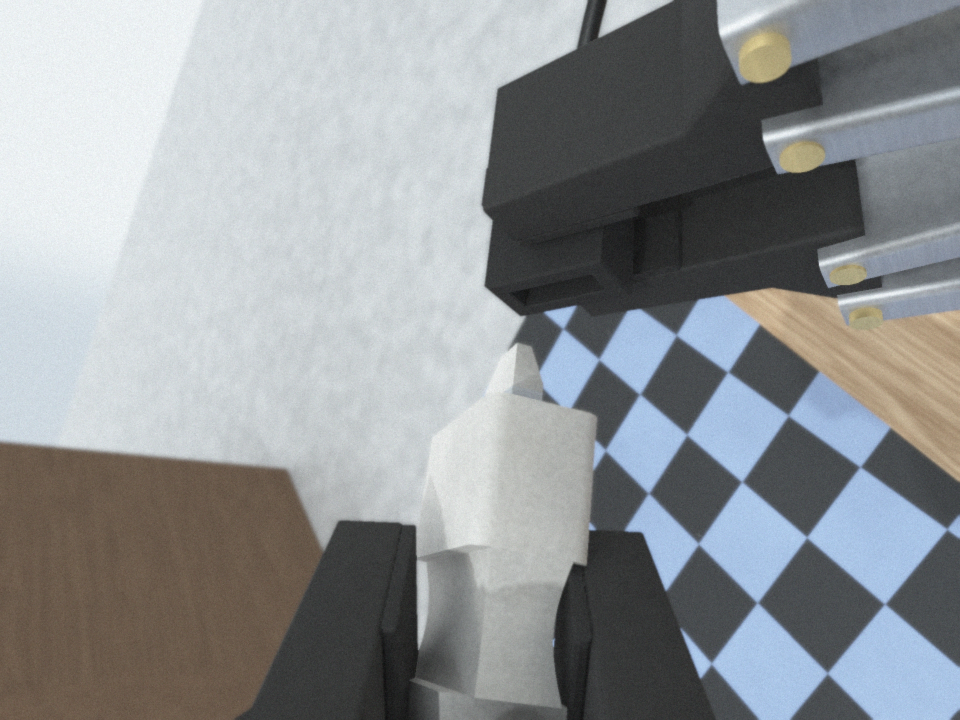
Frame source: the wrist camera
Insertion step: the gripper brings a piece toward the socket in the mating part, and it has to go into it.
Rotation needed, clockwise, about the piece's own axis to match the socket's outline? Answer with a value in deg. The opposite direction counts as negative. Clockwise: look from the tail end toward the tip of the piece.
36
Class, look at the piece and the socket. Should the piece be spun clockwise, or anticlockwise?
clockwise
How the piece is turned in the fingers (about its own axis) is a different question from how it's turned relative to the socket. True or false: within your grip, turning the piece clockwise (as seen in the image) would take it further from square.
True
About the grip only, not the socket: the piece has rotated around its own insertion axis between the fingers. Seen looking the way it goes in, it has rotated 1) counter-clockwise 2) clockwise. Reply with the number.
2
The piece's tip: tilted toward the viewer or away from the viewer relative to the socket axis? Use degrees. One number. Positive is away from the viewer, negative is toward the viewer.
-1
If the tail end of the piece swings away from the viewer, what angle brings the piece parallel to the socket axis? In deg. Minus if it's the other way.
-1
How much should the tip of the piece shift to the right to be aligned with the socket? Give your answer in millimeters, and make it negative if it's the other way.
5.3
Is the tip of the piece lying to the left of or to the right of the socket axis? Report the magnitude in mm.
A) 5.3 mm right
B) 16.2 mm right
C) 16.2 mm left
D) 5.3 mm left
D
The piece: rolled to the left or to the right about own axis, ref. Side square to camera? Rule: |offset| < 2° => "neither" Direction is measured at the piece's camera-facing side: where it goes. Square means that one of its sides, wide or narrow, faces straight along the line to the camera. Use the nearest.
Right
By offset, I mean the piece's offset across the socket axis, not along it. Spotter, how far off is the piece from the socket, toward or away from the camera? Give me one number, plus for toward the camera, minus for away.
-3.7 mm
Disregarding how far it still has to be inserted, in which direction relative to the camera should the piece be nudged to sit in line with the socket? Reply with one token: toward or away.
toward
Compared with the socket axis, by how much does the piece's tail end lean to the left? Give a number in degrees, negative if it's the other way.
1
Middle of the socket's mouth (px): (556, 292)
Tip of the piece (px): (515, 352)
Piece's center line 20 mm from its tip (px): (500, 482)
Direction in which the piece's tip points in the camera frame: [0.13, -0.92, 0.37]
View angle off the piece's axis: 67°
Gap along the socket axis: 8.8 mm
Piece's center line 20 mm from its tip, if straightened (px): (502, 481)
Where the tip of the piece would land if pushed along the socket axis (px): (521, 300)
